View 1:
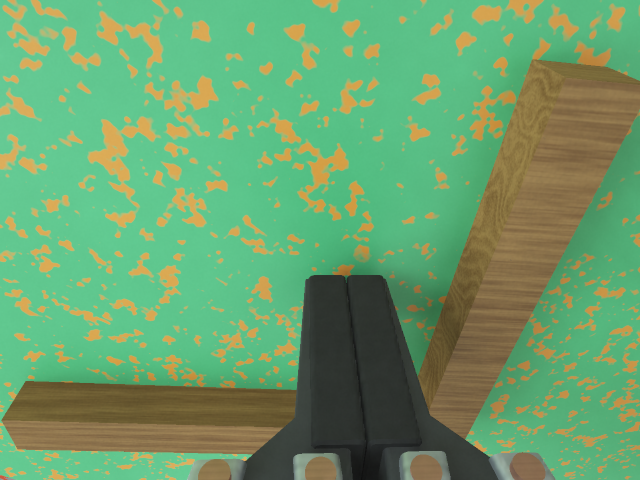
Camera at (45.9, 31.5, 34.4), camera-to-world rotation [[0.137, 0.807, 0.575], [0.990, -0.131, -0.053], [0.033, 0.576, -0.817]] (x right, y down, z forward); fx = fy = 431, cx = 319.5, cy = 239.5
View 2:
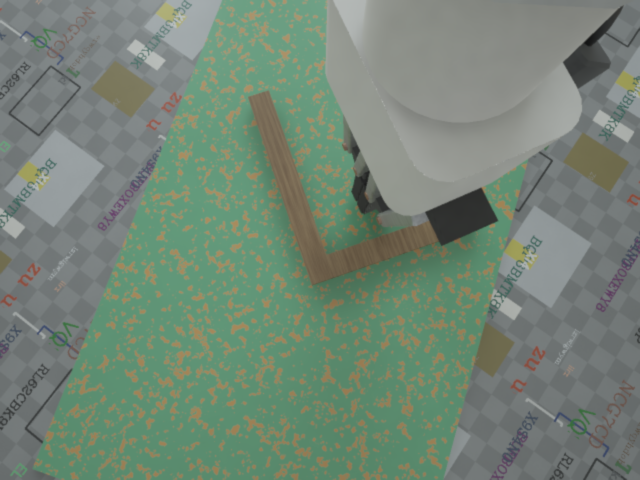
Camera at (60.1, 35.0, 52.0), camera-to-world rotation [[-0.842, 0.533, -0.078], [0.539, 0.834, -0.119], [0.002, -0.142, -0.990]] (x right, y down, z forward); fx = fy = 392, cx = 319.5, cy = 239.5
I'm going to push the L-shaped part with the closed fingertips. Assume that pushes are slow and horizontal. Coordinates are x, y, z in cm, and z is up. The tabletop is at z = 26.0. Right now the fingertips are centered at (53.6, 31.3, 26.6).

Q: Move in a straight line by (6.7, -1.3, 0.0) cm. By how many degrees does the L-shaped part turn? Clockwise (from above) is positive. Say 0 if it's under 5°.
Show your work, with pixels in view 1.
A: The push goes from (343, 309) to (325, 455).
In view 1, it goes mostly down.
The center of mass is at (340, 371).
The push's line passes through the center of mass.
Pushing down, through the center of mass, slides it with almost no turn.
Answer: 0
